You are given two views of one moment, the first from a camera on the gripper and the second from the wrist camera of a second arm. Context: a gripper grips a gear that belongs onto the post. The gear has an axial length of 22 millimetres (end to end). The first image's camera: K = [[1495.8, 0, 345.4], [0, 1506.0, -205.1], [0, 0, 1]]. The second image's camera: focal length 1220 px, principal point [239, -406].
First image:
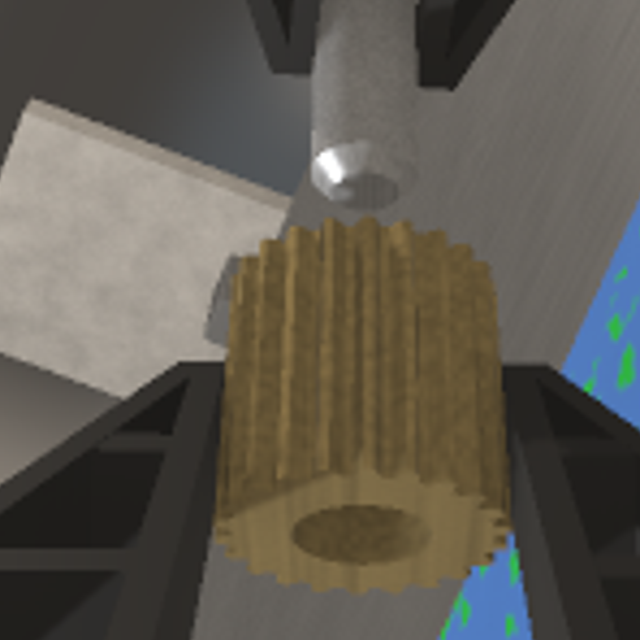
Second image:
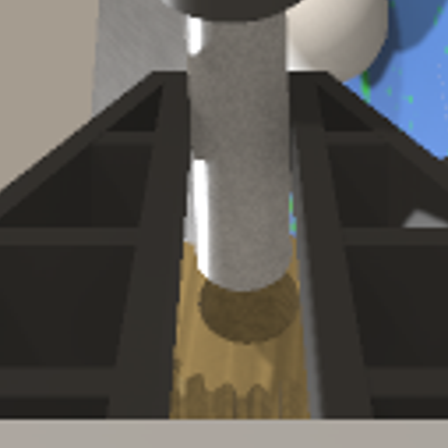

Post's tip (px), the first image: [365, 192]
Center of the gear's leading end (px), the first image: [363, 290]
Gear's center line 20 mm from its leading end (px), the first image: [362, 509]
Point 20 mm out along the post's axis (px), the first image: [364, 393]
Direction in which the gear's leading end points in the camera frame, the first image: [0.01, -0.67, 0.75]
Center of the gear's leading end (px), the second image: [249, 300]
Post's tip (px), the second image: [245, 266]
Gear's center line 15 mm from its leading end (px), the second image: [252, 402]
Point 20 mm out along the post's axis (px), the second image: [250, 408]
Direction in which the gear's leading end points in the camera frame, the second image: [-0.03, -0.96, -0.27]
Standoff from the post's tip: 8.2 mm
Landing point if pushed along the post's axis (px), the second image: [247, 241]
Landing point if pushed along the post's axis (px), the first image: [363, 213]
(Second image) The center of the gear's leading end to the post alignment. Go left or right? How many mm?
Left, 0.3 mm
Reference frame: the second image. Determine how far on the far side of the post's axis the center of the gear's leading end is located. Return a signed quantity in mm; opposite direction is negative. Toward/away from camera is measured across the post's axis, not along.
3.5
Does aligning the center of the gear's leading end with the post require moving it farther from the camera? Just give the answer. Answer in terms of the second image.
No
